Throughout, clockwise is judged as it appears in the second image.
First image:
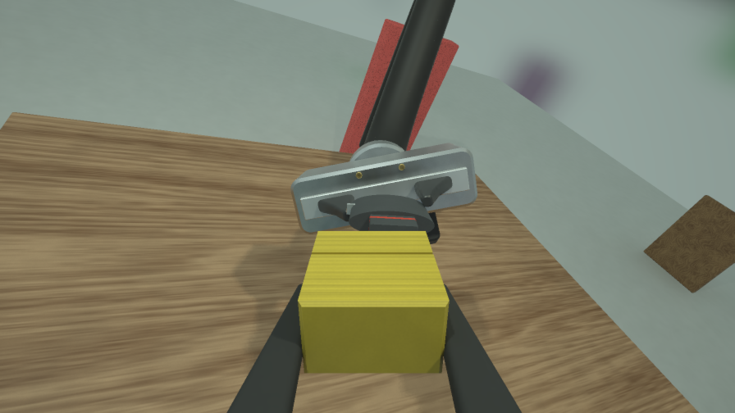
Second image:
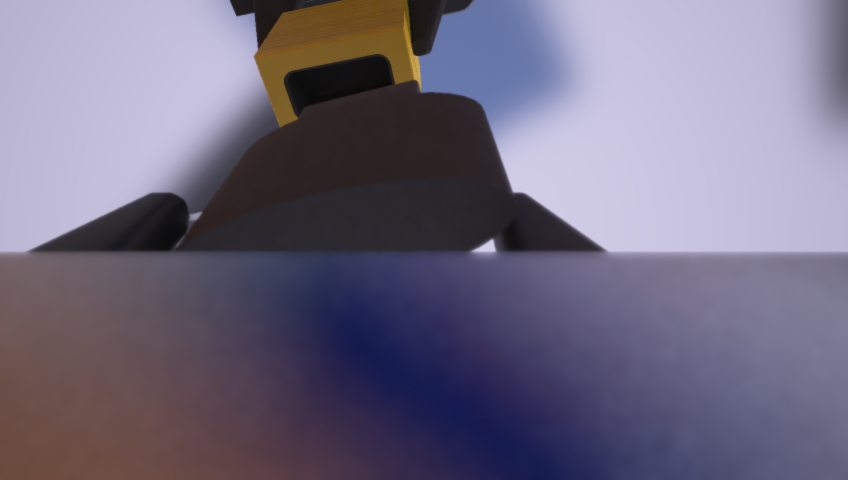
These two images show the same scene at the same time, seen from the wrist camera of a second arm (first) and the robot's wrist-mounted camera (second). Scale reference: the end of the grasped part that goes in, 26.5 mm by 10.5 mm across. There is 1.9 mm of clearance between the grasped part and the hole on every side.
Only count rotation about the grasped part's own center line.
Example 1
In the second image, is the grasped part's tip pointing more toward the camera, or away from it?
Away

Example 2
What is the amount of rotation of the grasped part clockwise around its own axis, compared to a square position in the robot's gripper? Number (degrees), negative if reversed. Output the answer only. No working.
-14
